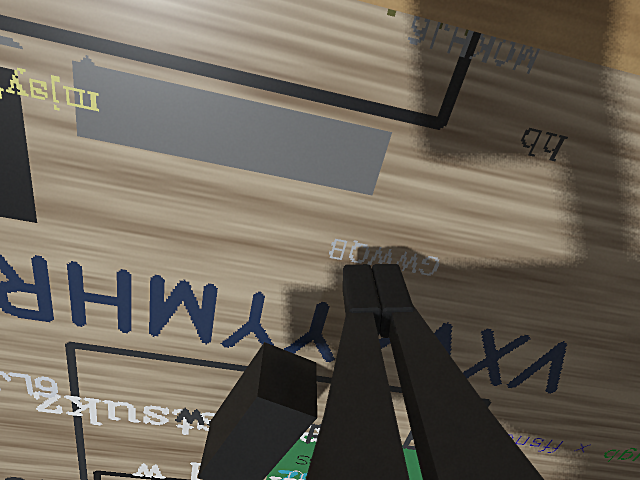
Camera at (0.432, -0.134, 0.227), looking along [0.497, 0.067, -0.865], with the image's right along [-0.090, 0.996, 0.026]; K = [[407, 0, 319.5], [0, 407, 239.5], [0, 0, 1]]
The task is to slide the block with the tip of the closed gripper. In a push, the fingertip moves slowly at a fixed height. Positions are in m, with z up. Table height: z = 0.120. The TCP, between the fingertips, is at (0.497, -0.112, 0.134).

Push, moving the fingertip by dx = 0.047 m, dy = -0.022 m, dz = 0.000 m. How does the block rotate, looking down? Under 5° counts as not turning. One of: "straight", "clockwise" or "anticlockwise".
straight

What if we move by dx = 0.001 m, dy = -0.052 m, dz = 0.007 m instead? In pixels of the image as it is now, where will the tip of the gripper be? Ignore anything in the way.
(175, 285)

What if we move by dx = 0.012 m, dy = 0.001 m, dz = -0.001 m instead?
(366, 306)

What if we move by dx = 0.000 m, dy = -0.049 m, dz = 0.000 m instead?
(193, 267)
